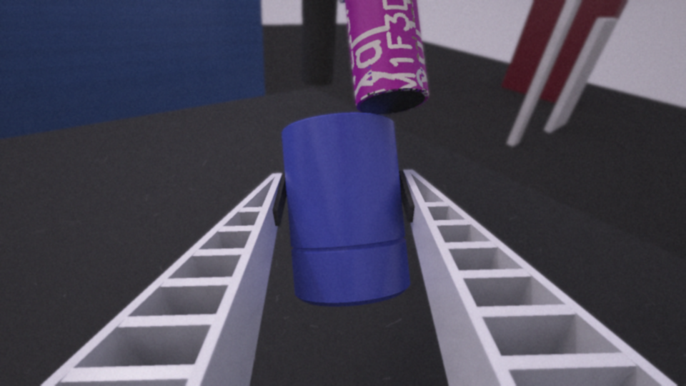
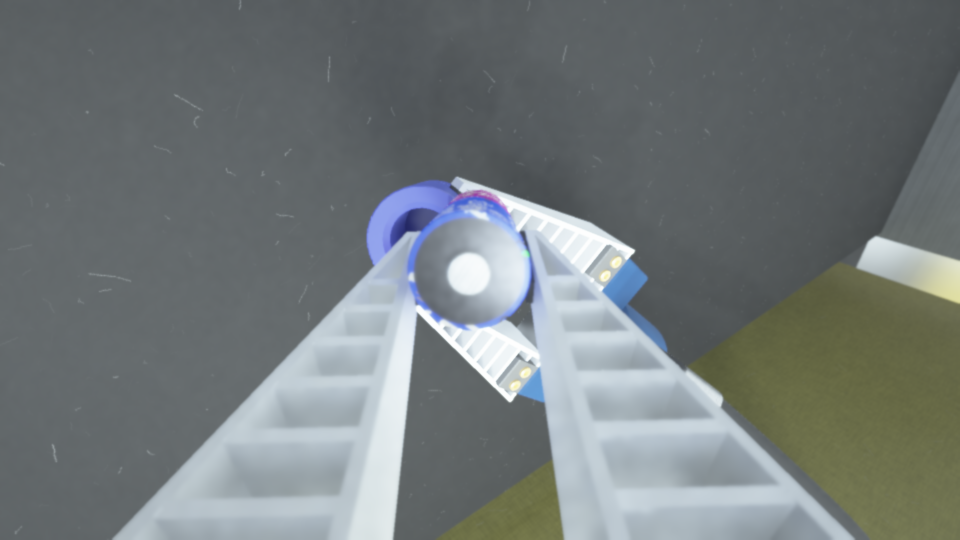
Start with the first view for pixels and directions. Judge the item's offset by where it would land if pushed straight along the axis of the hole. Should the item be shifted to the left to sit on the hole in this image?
Yes

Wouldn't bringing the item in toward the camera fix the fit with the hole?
No

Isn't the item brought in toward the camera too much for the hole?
Yes

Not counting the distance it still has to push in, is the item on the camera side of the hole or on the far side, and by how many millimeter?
On the camera side, 9.1 mm.
